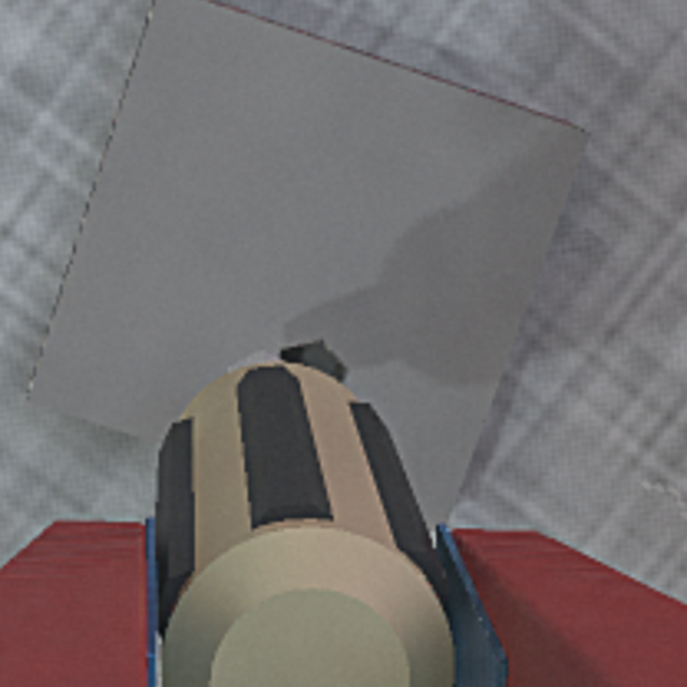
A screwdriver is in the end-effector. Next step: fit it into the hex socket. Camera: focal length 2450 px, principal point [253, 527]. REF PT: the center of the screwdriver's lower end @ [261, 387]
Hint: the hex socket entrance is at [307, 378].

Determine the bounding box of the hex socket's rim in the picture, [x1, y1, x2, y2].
[270, 342, 344, 414]
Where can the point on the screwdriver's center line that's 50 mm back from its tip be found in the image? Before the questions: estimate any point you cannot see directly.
[281, 509]
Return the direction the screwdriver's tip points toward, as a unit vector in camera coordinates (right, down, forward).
[-0.03, -0.24, 0.97]
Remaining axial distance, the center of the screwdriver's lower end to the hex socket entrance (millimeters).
Can't tell exactly from nearly end-on: about 1 to 27 mm. A side view would settle it.
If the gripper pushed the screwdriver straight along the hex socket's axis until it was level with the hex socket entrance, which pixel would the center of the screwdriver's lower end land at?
[255, 359]
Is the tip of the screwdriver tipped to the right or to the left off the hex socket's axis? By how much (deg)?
Right, 1 degree
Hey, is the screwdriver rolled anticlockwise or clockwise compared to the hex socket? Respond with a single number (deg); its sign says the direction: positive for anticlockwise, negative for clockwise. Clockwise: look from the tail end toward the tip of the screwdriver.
17
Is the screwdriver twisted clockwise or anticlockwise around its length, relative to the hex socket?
Anticlockwise
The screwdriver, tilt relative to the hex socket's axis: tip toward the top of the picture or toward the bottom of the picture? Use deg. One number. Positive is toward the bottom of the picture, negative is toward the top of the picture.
0
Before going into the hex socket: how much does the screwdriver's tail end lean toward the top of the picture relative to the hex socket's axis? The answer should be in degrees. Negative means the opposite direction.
0
